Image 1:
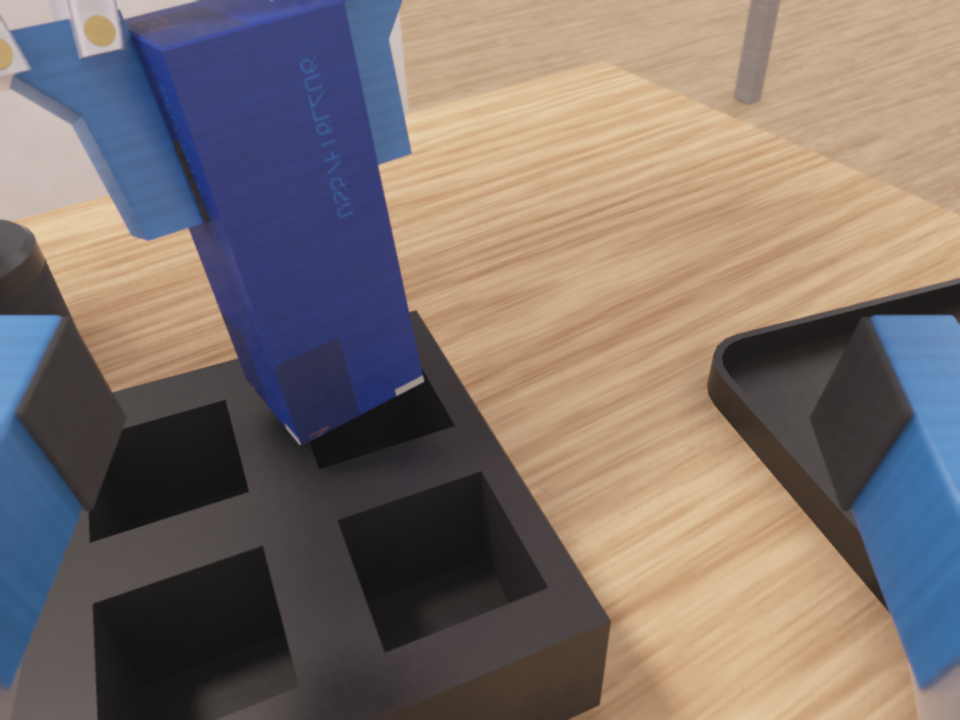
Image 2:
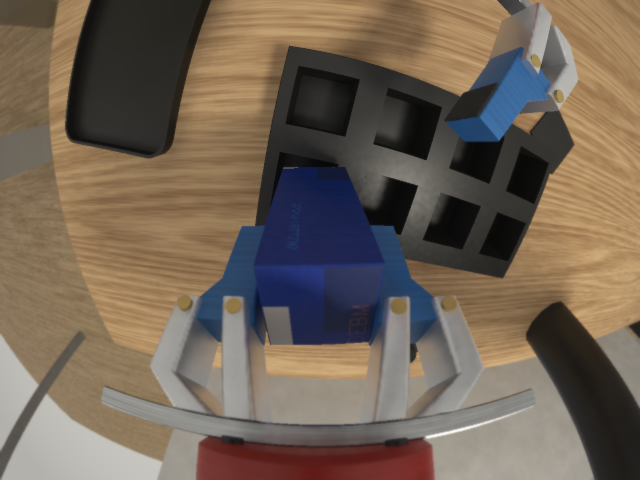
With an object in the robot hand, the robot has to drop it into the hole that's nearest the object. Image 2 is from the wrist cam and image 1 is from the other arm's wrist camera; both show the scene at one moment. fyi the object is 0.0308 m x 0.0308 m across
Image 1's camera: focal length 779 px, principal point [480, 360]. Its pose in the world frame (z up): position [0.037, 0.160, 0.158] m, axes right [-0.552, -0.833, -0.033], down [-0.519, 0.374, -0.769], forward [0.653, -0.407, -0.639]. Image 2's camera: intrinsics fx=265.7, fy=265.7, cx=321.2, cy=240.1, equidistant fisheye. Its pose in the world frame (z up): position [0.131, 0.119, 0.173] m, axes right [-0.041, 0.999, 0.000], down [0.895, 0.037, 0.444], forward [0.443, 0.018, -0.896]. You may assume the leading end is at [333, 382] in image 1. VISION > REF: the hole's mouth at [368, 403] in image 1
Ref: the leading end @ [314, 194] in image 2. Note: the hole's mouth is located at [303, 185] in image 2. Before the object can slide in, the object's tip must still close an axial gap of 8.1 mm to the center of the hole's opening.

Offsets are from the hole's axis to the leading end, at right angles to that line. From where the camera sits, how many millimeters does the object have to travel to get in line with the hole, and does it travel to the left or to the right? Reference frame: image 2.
7 mm, to the left

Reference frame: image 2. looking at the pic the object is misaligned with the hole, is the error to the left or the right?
to the right

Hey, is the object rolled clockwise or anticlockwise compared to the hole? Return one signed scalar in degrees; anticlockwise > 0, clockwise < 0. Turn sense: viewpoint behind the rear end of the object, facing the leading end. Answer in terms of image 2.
13

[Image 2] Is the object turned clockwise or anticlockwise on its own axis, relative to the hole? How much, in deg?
anticlockwise, 13 deg

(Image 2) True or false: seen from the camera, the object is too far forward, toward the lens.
False

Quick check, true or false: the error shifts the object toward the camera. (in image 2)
False

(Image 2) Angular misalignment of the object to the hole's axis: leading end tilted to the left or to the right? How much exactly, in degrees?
left, 3 deg

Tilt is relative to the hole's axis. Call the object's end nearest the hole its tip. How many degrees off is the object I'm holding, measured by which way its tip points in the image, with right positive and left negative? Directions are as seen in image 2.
-3°

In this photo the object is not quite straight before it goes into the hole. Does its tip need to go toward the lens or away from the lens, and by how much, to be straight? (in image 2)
Away from the lens, 5°

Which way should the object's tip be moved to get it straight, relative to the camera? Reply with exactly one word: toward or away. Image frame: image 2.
away
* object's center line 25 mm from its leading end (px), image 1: [306, 290]
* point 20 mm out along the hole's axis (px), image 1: [357, 337]
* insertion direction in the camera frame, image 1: [0.03, 0.77, 0.64]
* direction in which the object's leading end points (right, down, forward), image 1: [0.12, 0.80, 0.59]
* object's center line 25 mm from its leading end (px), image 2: [315, 216]
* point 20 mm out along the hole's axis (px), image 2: [300, 196]
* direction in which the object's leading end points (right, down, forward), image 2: [-0.04, -0.53, 0.85]
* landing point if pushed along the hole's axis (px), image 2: [314, 190]
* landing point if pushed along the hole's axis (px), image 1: [338, 408]
